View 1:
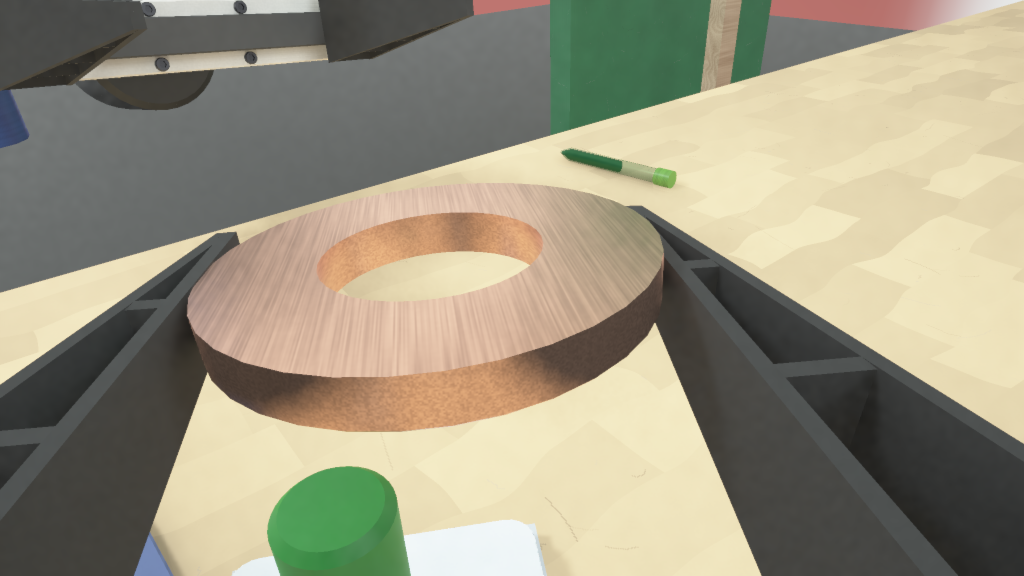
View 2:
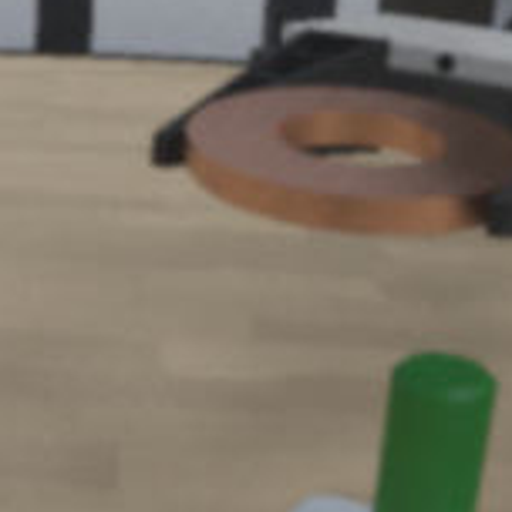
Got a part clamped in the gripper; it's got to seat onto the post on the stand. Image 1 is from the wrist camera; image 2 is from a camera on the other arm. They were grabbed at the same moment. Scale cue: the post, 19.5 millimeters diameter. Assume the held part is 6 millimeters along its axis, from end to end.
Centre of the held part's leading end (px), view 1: x=437, y=293
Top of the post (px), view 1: x=331, y=506
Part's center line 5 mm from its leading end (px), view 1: x=432, y=259
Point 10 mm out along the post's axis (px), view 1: x=319, y=458
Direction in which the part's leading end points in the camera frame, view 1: [0.08, 0.90, 0.43]
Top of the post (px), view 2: x=445, y=369
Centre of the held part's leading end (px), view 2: x=356, y=170
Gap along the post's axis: 33.4 mm
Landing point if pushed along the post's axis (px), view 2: x=338, y=349
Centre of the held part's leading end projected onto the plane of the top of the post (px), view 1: x=457, y=471

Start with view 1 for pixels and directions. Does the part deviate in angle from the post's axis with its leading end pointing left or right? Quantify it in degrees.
1 degree right

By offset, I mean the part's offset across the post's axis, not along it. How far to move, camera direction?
0.8 mm toward the camera.

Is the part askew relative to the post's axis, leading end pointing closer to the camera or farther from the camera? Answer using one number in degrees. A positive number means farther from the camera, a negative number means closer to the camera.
-6

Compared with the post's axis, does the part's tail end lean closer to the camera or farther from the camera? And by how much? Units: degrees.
6 degrees farther
